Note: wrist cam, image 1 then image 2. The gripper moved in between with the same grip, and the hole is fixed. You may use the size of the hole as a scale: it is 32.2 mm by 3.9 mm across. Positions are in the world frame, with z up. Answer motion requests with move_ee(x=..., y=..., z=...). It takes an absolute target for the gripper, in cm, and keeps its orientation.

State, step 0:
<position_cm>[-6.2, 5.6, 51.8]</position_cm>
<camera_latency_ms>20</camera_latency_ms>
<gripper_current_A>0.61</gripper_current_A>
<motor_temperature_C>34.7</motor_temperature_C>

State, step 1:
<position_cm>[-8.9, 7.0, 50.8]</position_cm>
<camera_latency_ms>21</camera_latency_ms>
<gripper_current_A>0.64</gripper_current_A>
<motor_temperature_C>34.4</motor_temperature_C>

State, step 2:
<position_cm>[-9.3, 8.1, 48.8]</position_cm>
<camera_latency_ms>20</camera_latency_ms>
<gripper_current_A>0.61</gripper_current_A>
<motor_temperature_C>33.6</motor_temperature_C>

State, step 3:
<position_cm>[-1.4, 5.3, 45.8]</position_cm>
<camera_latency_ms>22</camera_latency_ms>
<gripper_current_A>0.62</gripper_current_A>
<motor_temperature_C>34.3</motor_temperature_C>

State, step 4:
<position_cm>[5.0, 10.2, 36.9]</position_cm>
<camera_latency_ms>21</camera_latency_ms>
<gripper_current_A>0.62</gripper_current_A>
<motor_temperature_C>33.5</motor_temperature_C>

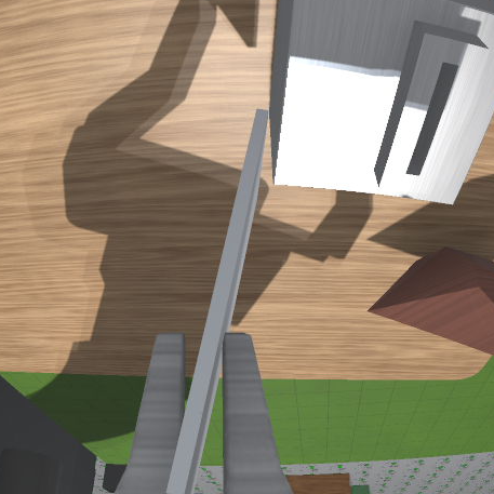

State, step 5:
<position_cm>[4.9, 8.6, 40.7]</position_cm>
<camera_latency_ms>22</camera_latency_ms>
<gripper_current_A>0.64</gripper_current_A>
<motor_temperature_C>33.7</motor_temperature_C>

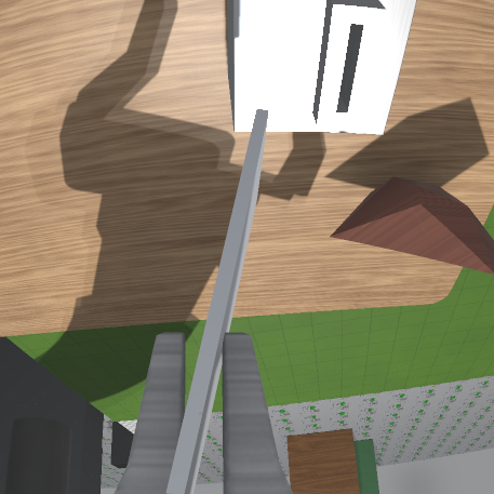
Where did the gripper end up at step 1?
[-8.9, 7.0, 50.8]
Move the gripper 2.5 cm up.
move_ee(x=4.9, y=8.6, z=43.2)
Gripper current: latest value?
0.64 A
